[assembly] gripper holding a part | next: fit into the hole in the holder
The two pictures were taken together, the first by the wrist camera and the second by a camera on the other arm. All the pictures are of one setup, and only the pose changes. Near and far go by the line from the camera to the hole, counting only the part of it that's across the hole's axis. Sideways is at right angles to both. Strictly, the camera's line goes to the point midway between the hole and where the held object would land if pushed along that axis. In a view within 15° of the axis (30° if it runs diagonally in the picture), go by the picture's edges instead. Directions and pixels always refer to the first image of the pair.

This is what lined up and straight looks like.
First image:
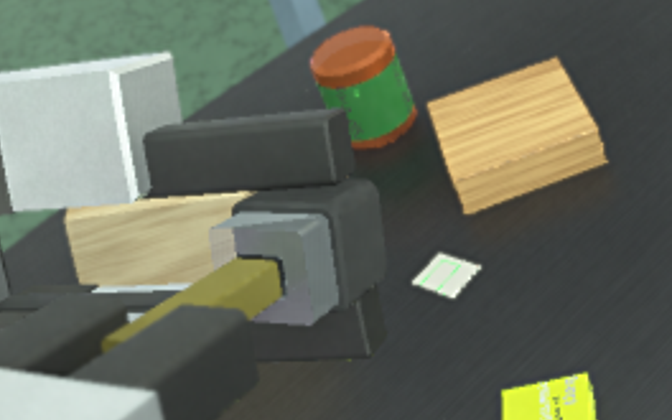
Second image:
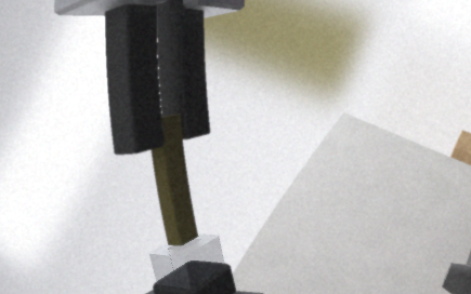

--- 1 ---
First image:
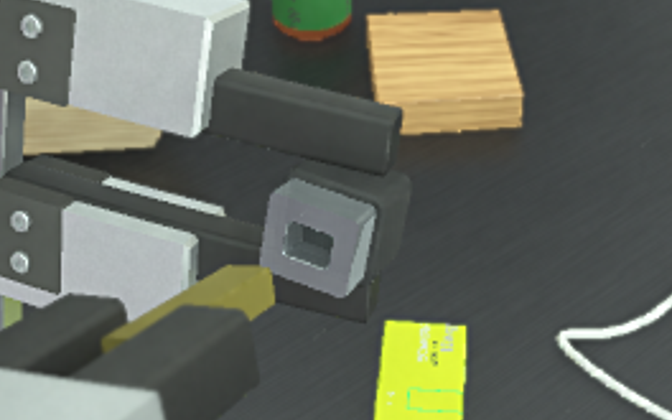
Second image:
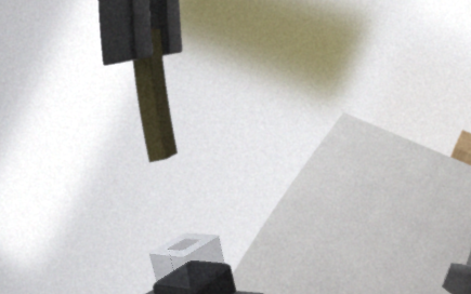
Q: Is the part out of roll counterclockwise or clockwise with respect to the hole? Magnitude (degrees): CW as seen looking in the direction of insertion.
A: 19 degrees counterclockwise

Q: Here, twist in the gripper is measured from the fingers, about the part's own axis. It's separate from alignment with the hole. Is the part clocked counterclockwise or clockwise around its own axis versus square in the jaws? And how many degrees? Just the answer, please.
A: 0 degrees

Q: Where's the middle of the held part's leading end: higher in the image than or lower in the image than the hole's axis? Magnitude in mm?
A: 1.1 mm higher

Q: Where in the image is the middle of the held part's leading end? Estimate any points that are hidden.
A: (249, 285)

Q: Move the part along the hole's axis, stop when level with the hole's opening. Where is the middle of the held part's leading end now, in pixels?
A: (308, 235)

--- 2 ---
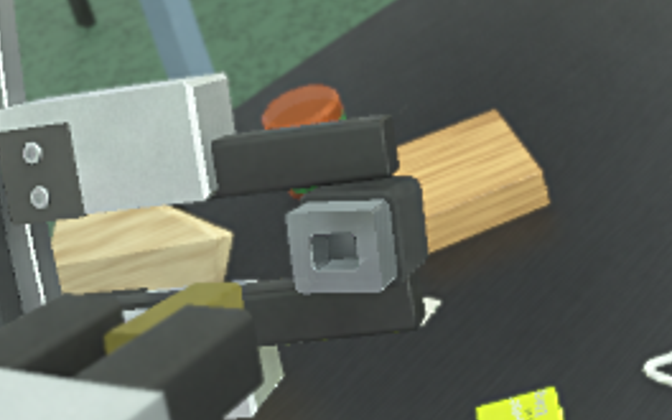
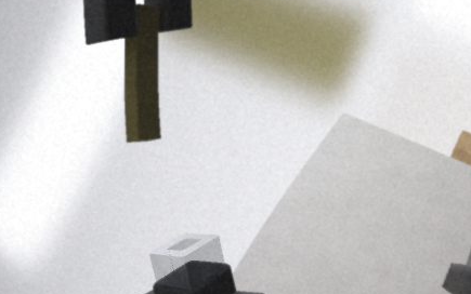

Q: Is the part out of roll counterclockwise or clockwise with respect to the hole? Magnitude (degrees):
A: 1 degree clockwise

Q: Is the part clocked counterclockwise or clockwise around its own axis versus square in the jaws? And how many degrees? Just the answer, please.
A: 1 degree counterclockwise

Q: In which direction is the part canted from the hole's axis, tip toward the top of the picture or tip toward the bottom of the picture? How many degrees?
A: 5 degrees down

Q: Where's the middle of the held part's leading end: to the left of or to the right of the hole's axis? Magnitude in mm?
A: 8.1 mm left

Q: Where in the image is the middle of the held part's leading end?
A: (217, 302)

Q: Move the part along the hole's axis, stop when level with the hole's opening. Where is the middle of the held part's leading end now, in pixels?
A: (289, 254)

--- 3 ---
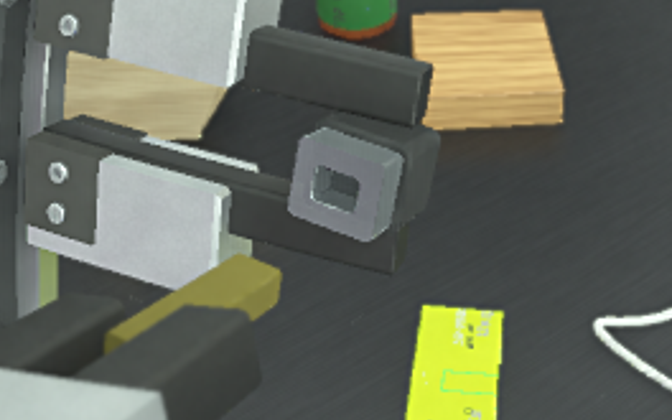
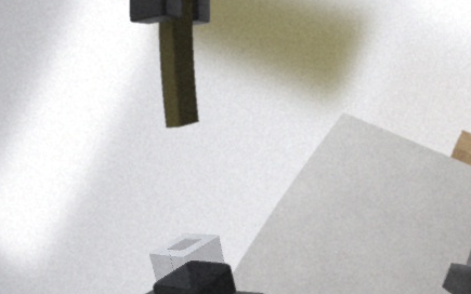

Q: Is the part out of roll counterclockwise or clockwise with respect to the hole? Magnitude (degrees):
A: 0 degrees

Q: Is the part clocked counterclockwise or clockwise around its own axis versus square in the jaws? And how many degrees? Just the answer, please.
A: 18 degrees clockwise

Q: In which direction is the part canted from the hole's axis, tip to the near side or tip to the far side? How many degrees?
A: 2 degrees to the near side

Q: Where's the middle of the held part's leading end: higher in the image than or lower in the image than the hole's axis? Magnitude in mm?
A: 4.5 mm lower

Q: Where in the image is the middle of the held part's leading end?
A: (256, 278)

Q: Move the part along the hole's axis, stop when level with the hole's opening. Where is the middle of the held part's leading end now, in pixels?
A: (339, 220)

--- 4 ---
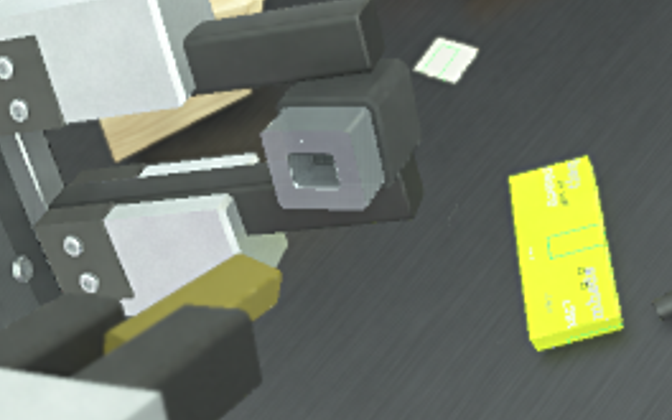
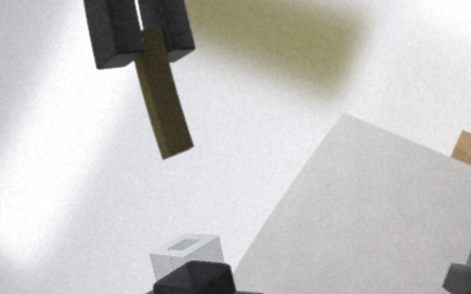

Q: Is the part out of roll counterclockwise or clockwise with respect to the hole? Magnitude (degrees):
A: 20 degrees clockwise

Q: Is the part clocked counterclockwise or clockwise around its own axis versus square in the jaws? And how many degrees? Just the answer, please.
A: 20 degrees clockwise

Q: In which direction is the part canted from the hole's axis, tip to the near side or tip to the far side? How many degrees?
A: 10 degrees to the far side

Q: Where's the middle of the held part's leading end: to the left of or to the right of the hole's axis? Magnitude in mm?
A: 2.7 mm right

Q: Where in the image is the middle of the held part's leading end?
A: (256, 278)

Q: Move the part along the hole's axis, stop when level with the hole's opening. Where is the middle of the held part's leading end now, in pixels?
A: (317, 194)

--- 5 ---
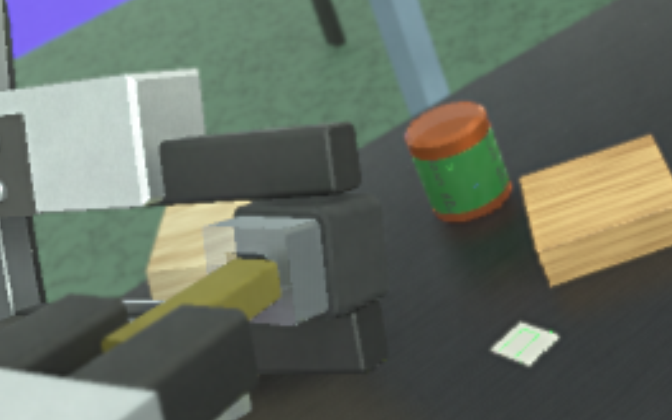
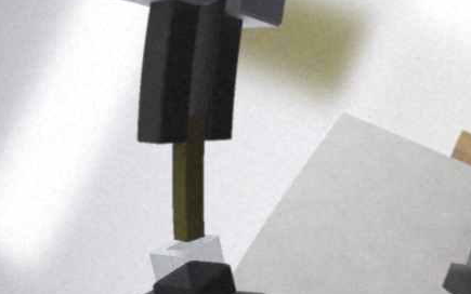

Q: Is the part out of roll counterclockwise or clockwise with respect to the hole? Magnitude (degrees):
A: 2 degrees clockwise

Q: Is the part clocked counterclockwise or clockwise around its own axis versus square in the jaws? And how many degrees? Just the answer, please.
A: 0 degrees

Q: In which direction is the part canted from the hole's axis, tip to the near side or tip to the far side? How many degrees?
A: 5 degrees to the far side

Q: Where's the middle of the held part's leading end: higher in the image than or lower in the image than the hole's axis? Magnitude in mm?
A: 0.9 mm lower

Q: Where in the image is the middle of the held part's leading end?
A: (256, 278)

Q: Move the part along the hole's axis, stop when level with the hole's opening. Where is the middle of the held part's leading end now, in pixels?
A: (260, 277)
